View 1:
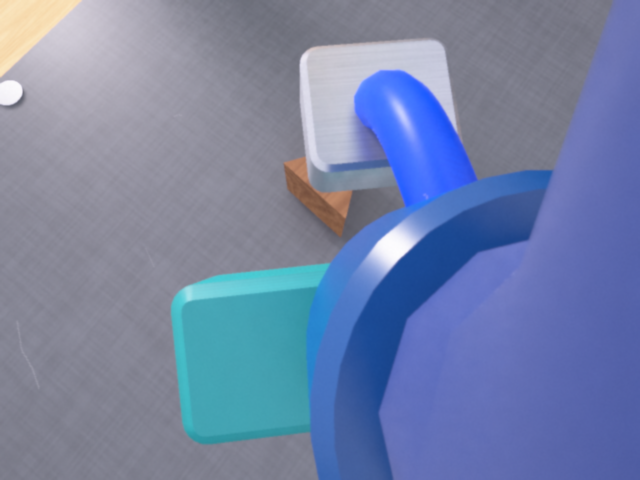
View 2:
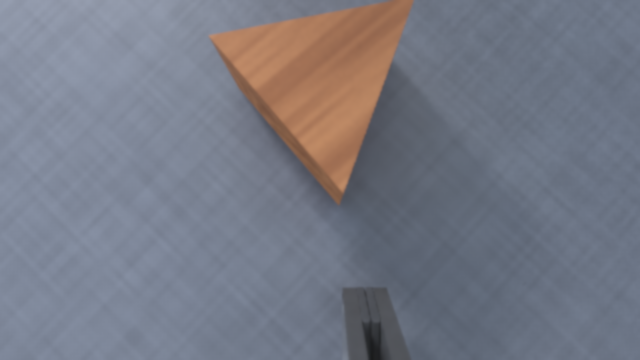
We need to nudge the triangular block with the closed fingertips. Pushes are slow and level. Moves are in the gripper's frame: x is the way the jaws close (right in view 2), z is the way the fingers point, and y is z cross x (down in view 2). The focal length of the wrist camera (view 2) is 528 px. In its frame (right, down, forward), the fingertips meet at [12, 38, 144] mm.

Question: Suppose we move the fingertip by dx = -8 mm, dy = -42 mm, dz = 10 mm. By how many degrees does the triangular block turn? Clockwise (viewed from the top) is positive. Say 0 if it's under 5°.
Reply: 0

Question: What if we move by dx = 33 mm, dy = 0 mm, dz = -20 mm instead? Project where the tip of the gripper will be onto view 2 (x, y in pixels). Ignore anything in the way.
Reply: [508, 350]
